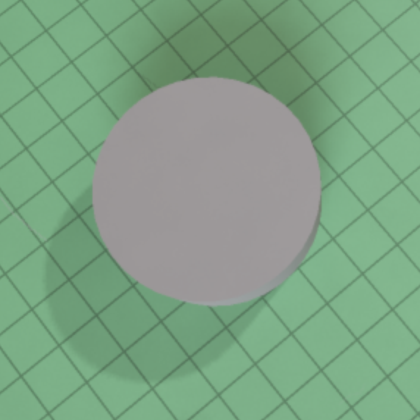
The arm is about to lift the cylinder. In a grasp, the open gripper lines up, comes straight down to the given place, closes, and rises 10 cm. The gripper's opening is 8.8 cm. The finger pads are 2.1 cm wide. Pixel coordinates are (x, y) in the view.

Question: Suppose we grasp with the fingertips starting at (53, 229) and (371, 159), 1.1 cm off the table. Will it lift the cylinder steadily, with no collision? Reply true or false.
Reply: true
